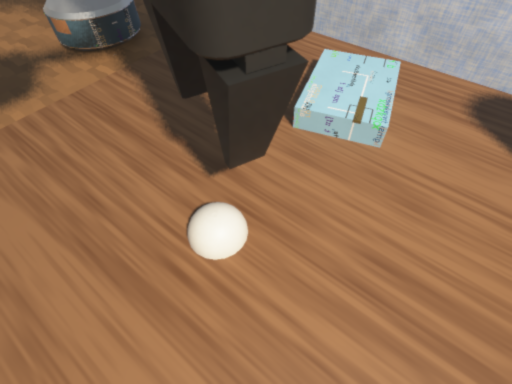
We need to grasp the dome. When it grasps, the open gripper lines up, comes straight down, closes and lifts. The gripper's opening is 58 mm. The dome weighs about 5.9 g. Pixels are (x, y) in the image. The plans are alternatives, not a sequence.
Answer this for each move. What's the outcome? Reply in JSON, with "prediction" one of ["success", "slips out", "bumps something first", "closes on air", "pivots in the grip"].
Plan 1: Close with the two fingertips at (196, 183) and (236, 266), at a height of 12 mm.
{"prediction": "slips out"}
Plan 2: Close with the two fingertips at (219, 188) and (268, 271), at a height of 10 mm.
{"prediction": "slips out"}
